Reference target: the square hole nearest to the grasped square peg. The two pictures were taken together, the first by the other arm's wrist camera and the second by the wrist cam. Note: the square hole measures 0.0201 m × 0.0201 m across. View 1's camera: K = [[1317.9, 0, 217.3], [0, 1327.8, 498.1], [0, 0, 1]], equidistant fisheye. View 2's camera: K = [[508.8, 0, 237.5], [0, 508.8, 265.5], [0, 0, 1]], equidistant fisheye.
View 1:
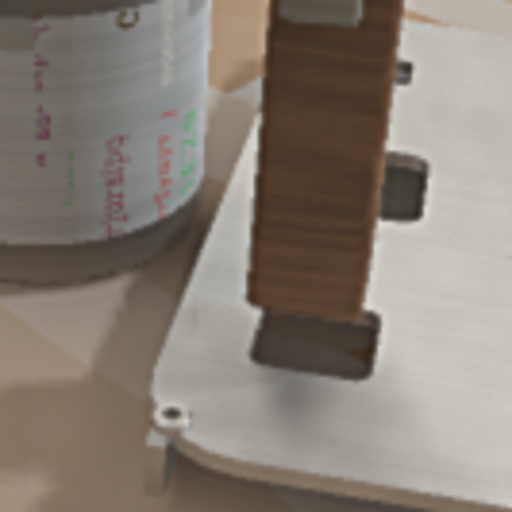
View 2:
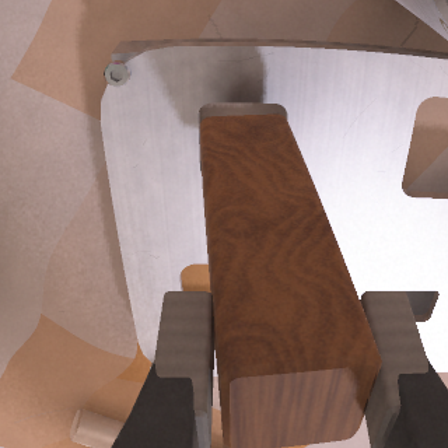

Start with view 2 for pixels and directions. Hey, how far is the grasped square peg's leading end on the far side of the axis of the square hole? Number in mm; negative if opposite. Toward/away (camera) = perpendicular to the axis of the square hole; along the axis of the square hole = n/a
-2
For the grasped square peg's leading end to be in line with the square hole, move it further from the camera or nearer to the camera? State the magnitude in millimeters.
Further, 2 mm
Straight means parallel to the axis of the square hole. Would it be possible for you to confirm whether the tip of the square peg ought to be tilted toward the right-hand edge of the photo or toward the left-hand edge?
It ought to be tilted toward the right-hand edge.
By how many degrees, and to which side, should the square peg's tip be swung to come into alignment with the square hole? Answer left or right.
5.4 degrees, right
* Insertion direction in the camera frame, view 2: [0.00, -0.66, 0.75]
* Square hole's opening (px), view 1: (316,336)
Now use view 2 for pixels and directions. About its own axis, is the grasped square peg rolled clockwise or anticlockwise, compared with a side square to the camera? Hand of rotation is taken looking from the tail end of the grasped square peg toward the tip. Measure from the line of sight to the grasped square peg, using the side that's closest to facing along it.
Clockwise
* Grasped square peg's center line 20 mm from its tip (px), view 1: (321,175)
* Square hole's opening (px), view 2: (242,142)
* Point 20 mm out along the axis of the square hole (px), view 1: (328,231)
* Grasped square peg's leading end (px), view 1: (308,290)
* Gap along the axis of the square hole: 9 mm
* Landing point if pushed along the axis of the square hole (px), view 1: (304,334)
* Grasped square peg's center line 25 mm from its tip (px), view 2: (258,219)
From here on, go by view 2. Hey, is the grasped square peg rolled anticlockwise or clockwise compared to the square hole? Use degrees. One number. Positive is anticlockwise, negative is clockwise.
0.5
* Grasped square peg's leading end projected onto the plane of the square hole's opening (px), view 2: (243,134)
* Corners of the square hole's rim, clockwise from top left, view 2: (197,102), (288,103), (283,180), (200,179)
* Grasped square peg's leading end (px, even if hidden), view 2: (243,152)
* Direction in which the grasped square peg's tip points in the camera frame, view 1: [-0.06, 0.79, 0.61]
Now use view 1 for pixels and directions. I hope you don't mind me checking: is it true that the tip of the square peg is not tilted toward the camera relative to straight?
No
